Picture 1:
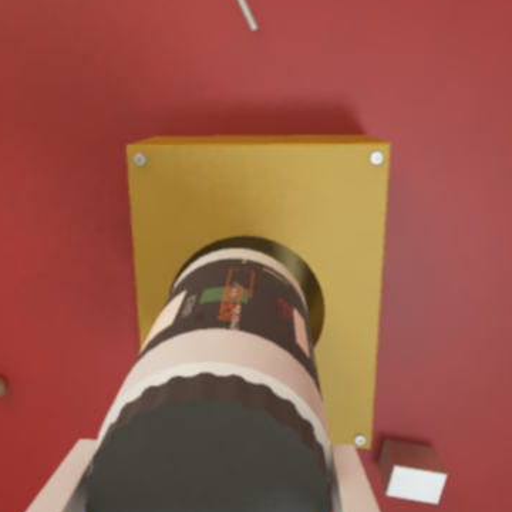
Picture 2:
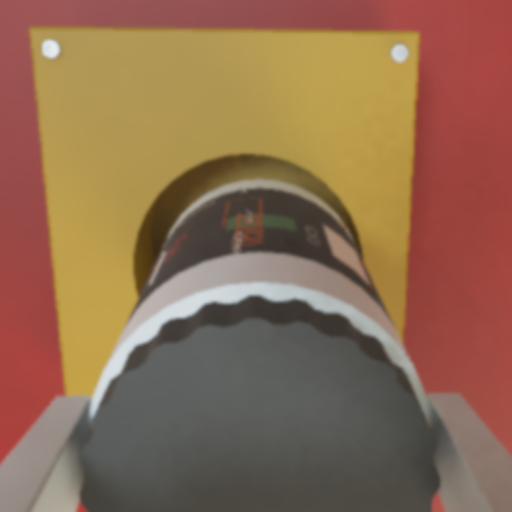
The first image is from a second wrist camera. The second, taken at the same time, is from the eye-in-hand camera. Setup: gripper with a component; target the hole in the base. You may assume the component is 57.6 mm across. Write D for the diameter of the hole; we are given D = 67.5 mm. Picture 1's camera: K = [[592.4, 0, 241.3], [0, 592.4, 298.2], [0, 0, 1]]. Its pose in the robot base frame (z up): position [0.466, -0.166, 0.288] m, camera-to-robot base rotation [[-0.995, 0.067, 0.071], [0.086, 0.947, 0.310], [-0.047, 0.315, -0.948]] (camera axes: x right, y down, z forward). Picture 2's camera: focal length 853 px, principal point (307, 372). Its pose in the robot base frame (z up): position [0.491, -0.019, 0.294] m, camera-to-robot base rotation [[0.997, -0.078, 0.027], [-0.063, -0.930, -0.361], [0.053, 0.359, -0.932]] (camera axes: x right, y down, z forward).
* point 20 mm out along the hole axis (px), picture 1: (243, 330)
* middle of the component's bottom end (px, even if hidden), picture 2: (260, 279)
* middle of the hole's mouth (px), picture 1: (245, 313)
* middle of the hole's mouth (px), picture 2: (249, 271)
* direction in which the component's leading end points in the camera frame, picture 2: [-0.05, -0.36, 0.93]
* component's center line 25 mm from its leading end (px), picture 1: (234, 336)
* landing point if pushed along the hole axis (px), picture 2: (260, 275)
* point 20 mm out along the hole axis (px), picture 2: (248, 289)
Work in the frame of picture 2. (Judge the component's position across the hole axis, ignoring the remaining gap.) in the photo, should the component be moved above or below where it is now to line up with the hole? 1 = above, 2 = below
1
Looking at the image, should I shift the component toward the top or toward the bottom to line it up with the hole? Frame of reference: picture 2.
Shift it toward the top of the image.
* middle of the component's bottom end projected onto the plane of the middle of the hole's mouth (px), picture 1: (238, 310)
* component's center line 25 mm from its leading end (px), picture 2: (260, 303)
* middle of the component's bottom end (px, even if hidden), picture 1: (237, 314)
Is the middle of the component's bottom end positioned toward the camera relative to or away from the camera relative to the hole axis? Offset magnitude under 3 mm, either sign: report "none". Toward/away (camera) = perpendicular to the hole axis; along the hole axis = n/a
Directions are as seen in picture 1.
none
